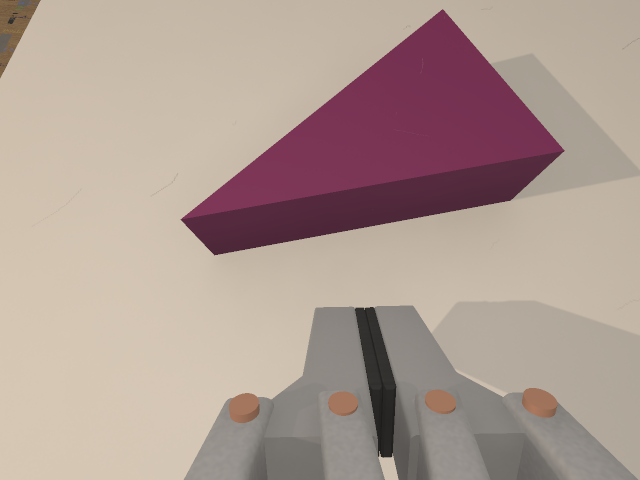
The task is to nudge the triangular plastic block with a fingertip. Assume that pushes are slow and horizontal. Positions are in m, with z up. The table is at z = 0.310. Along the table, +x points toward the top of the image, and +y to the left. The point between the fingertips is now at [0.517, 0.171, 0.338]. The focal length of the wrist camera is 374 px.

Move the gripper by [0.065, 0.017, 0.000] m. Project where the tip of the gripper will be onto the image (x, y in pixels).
[302, 120]

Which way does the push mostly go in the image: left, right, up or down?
up

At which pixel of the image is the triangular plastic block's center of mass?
[392, 149]

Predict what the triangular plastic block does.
It slides, and turns clockwise by about 40° (seen from above).

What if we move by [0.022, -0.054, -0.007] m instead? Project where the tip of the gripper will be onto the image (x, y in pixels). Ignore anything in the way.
[546, 259]
